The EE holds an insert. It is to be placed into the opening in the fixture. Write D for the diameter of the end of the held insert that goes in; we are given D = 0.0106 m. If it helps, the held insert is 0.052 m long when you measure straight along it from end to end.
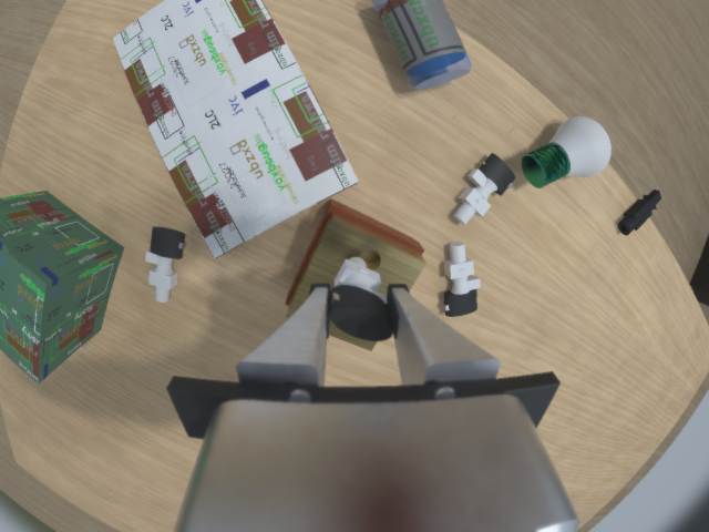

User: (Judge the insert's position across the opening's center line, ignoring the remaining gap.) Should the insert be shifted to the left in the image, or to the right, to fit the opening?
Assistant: It should be shifted to the right.
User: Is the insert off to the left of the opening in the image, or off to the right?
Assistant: It's off to the left.
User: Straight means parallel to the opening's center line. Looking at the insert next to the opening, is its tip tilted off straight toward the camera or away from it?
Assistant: Its tip is tilted off toward the camera.
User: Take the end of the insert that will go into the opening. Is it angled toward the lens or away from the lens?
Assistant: Toward the lens
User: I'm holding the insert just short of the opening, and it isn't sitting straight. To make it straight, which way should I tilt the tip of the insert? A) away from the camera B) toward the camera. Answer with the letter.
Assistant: A
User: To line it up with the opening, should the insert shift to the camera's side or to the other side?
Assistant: the other side
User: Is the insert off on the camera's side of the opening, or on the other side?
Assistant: the camera's side
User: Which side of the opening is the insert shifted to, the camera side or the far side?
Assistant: The camera side, 1.4 mm.
